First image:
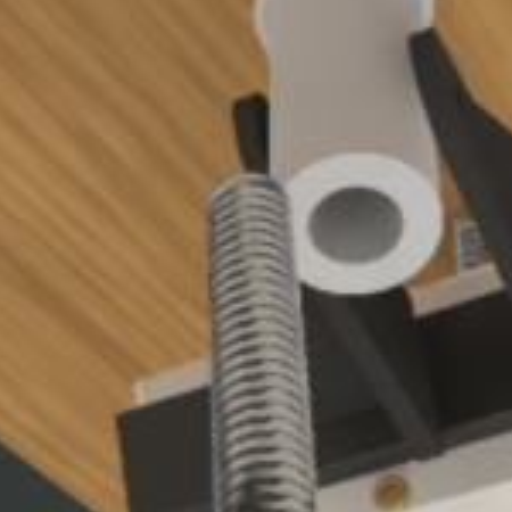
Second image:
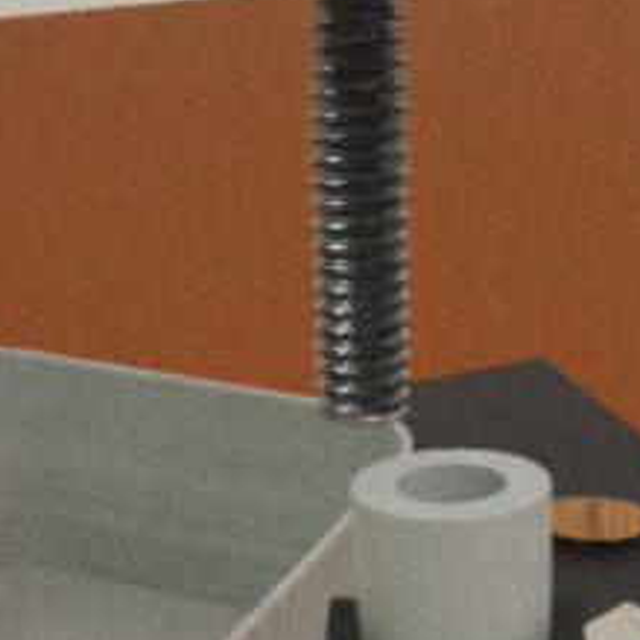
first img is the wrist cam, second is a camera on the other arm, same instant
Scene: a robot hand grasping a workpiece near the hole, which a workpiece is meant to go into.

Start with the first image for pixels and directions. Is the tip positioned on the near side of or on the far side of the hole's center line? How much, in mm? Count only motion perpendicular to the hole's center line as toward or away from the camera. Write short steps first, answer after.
The first image: tip at (248,206), hole at (355,226)
The second image: tip at (362,413), hole at (450,482)
Let g be the gap along the axis, d the offset away from the first image's camera, and s the offset to the right in the first image
s ≈ -9.7 mm
In the first image it looks -2.4 mm out along the axis: 0.61 g + 0.79 d + 0.04 s = -2.4
In the second image it looks 6.1 mm out along the axis: 0.94 g - 0.33 d - 0.13 s = 6.1
Solving: g = 3.3 mm, d = -5.1 mm
=> Near side, 5.1 mm

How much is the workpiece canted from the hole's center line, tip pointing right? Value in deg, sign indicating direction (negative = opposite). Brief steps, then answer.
Tip at (248,206)
30 mm back along its center line: (261,437)
If it were straight, that would be at (247,440)
The difference has a component of 14.8 px right
At about 12.69 px/mm, that's 14.8 / 12.69 = 1.2 mm
Its back end leans asin(1.2 / 30) = 2° that way, so its tip points left
=> -2
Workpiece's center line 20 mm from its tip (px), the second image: (359,168)
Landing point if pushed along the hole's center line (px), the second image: (364,450)
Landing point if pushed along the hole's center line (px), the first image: (249,183)

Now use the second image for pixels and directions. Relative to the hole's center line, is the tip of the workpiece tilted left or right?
Left

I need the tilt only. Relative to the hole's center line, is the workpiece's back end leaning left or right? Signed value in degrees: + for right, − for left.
+2
